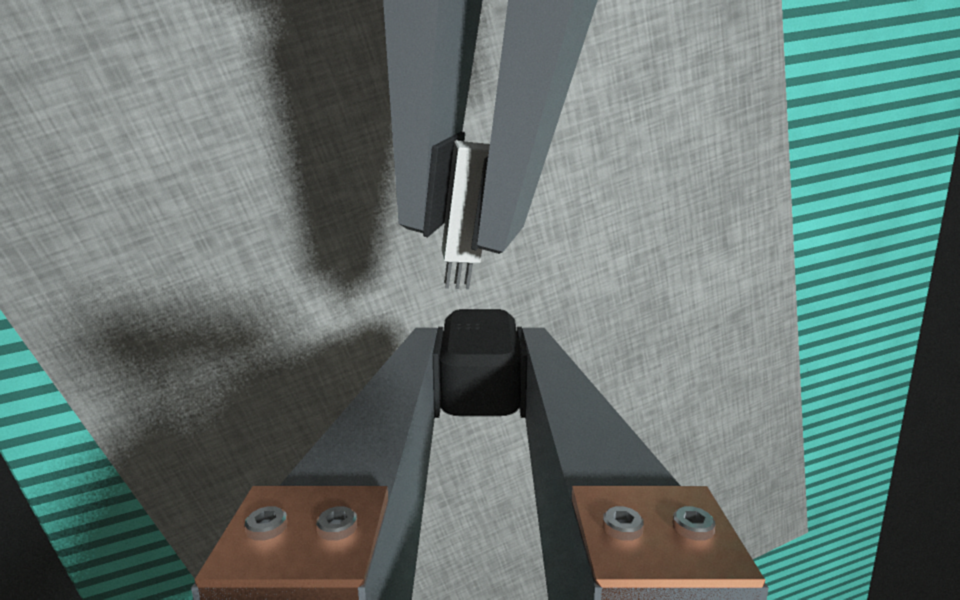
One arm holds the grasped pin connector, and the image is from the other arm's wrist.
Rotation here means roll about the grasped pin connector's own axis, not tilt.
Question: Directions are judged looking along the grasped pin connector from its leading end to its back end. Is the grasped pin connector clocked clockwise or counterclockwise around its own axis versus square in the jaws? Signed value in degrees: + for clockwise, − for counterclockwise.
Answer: 29
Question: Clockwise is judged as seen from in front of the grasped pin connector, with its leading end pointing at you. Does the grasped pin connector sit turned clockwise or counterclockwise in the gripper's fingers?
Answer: clockwise
